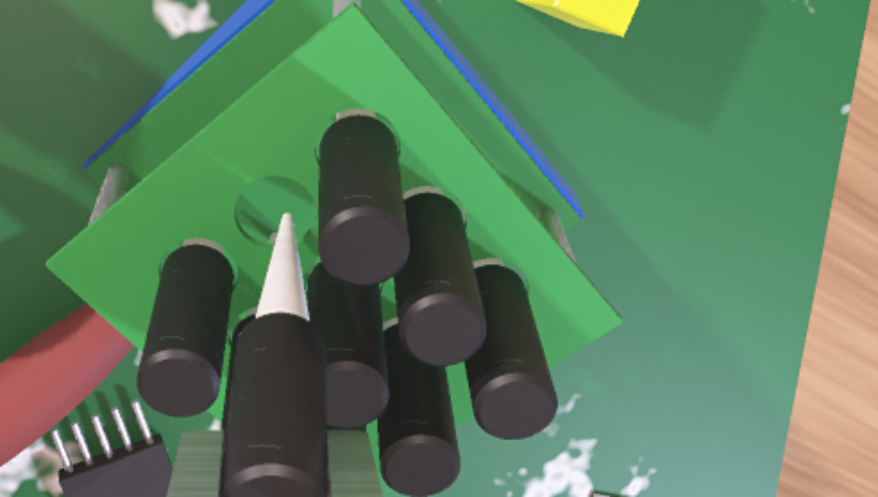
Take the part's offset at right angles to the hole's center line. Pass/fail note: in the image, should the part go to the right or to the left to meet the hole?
To the left

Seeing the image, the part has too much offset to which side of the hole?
The right
